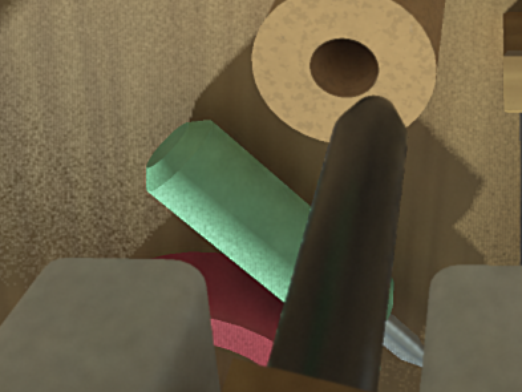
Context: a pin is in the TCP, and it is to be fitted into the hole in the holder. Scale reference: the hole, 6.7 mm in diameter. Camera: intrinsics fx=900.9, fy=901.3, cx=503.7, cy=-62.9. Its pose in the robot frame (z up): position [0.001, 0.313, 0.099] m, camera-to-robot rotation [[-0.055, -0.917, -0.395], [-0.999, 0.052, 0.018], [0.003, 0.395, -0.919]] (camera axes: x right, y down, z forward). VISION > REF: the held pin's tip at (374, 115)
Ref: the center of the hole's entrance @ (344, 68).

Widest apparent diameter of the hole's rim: 70 px
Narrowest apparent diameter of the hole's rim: 59 px
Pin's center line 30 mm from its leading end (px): (322, 377)
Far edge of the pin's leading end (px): (369, 134)
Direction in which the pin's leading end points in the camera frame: [-0.04, -0.31, 0.95]
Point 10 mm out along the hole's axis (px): (325, 129)
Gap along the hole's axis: 7.5 mm
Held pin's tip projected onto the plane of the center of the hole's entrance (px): (384, 70)
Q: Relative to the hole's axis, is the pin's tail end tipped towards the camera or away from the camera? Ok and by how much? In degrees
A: Towards, 5 degrees
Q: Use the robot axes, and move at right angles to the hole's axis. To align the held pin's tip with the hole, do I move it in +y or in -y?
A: +y
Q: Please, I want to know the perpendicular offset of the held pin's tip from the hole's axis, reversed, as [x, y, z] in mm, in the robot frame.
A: [0.5, 3.8, 0.0]
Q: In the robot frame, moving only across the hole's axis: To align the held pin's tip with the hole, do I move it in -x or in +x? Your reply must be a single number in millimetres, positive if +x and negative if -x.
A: 0.5
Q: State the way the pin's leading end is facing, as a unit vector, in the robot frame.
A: [-0.09, 0.04, -1.00]
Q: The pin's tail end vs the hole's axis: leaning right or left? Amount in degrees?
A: 0 degrees
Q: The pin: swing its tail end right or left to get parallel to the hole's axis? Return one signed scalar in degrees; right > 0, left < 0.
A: 0
